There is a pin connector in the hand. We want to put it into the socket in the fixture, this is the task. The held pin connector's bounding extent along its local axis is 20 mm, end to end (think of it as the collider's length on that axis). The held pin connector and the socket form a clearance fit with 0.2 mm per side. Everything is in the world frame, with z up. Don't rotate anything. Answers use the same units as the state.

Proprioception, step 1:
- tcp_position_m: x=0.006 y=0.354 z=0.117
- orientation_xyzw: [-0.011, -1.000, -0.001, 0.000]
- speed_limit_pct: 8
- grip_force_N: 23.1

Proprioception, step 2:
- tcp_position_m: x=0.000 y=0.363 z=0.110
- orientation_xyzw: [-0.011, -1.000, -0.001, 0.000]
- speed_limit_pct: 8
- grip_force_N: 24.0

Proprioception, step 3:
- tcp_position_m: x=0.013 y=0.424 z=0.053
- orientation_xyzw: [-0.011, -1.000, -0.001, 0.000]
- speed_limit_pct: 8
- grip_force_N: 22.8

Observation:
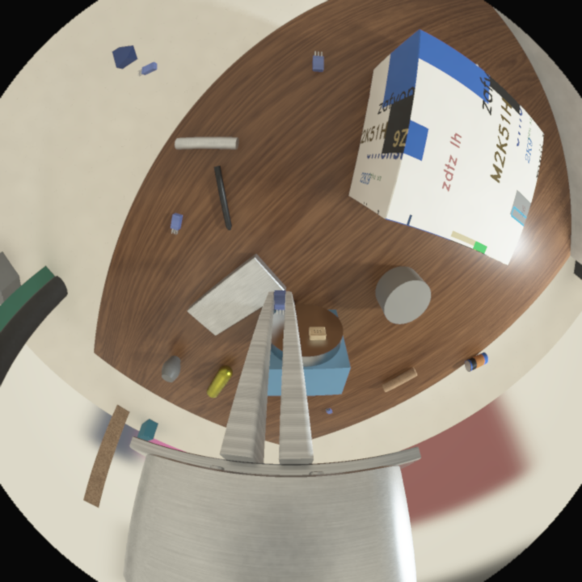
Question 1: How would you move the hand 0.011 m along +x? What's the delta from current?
x=0.011 y=0.000 z=0.000

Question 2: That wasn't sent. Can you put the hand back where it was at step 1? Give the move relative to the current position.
x=-0.007 y=-0.070 z=0.064
